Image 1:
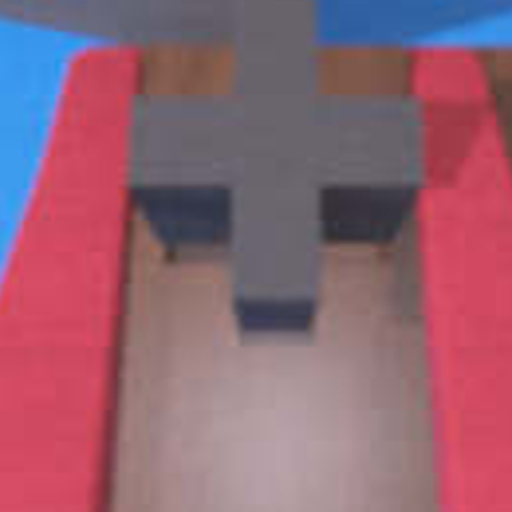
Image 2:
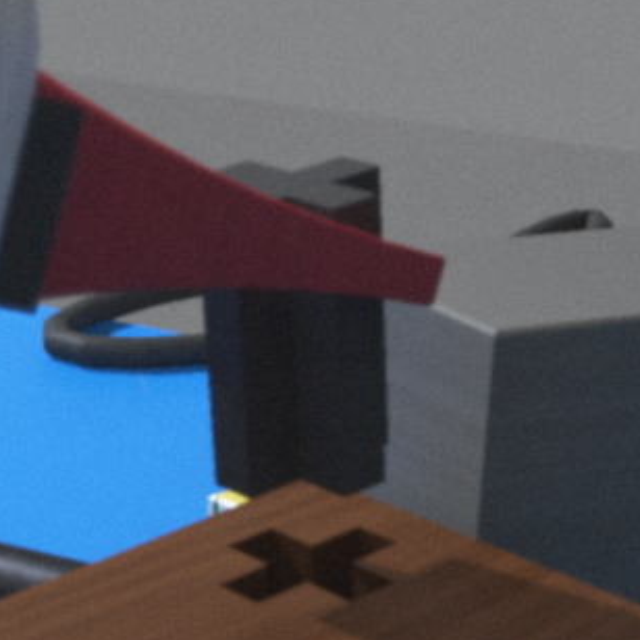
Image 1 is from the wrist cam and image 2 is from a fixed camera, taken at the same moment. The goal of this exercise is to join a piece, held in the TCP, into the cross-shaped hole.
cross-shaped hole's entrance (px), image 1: (277, 225)
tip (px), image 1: (275, 207)
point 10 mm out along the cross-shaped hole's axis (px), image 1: (277, 211)
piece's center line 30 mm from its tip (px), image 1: (275, 152)
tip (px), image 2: (303, 464)
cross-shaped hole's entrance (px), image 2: (309, 563)
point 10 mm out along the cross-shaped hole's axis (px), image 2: (305, 490)
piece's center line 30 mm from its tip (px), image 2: (291, 226)
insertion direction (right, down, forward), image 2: [0.08, 0.88, 0.47]
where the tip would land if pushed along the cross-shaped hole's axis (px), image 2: (308, 563)
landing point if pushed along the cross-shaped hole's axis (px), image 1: (275, 226)
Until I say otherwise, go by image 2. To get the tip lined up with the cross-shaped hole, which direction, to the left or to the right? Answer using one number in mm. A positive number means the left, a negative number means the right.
-0.2
